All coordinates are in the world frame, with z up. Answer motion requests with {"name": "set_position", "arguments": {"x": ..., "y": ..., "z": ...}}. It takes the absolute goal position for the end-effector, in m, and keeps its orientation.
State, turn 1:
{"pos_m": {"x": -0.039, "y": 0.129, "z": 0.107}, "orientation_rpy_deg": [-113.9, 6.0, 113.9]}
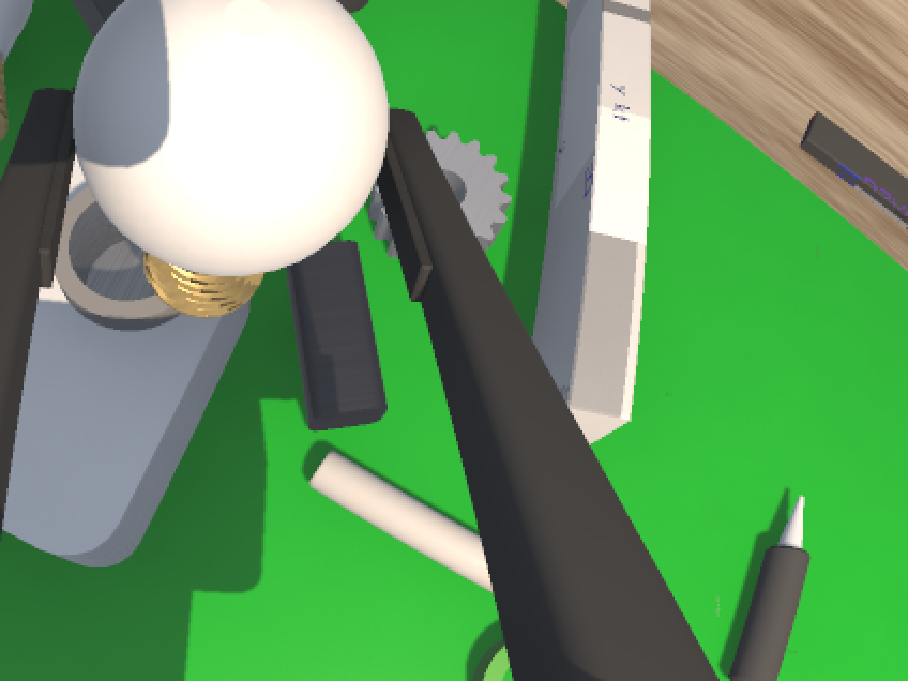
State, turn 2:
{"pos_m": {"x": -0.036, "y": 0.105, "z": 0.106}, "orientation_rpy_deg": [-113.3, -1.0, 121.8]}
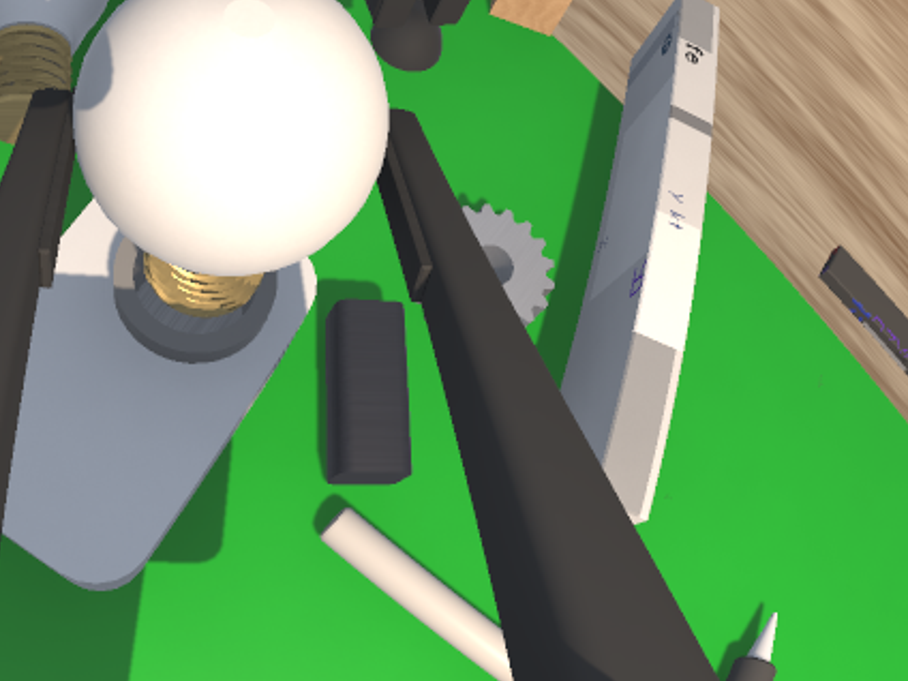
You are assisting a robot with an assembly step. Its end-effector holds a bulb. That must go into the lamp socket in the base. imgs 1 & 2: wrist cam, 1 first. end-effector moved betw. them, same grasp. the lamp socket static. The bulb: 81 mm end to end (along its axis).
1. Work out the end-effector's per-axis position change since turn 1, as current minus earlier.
{"x": 0.003, "y": -0.024, "z": -0.001}
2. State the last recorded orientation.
[-113.3, -1.0, 121.8]
